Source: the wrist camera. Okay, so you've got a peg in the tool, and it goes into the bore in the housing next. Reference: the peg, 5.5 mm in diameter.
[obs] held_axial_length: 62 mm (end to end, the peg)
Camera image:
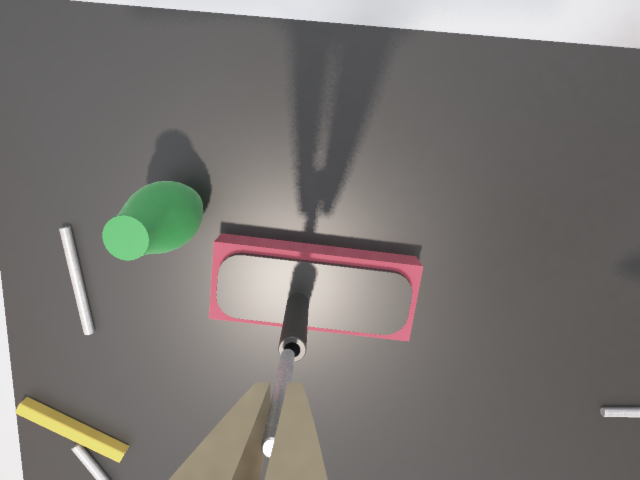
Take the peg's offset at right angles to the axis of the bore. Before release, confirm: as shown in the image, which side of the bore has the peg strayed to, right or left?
Left

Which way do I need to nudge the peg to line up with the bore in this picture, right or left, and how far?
Right, 1 mm

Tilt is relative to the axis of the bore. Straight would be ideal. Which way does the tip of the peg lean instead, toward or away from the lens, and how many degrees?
Away from the lens, 8°

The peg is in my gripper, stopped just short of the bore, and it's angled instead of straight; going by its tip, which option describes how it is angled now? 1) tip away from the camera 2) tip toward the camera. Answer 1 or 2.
1

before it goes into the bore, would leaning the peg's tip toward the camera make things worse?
no
